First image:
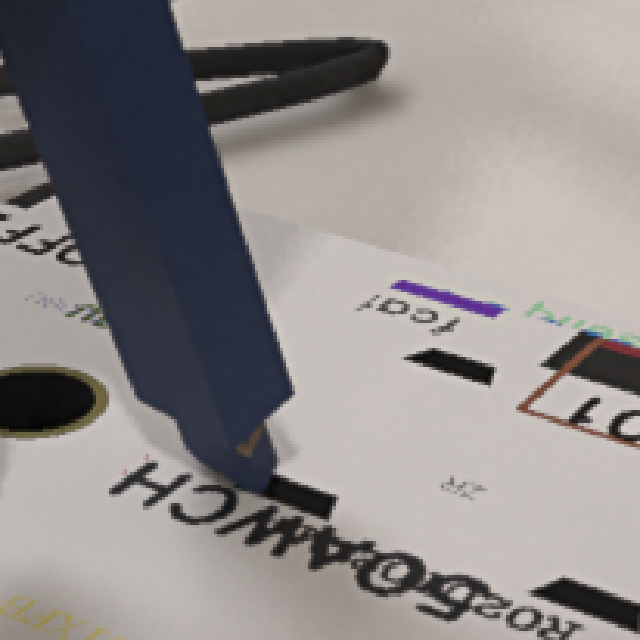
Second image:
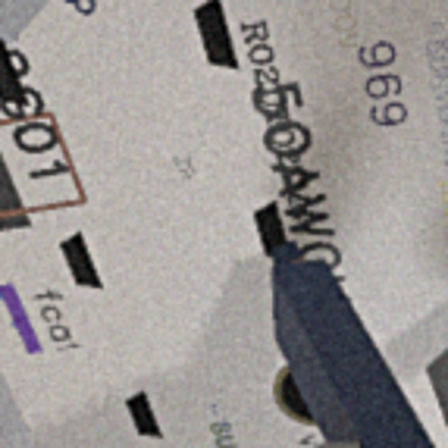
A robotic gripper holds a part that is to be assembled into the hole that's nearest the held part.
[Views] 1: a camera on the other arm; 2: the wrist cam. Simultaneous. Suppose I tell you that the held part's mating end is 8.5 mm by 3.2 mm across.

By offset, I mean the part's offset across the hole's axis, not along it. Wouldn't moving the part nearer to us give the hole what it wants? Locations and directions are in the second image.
Yes

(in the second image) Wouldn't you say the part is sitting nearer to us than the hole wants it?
No

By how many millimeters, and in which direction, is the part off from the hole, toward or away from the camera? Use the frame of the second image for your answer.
4 mm away from the camera

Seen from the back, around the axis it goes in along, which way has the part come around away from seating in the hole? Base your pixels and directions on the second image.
Clockwise

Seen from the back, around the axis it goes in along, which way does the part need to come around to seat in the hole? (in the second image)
Counterclockwise

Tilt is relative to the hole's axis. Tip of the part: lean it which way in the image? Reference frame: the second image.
Right

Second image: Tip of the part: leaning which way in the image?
Left

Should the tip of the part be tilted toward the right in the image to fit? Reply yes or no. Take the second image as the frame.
yes

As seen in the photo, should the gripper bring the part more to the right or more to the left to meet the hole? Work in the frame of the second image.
It should bring it more to the left.

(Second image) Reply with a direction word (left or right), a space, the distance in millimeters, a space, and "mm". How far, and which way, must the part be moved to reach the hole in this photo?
left 2 mm

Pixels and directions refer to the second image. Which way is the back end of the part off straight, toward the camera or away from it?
Toward the camera, by 5°.

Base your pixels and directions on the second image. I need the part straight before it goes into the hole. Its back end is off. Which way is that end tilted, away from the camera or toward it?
Toward the camera.
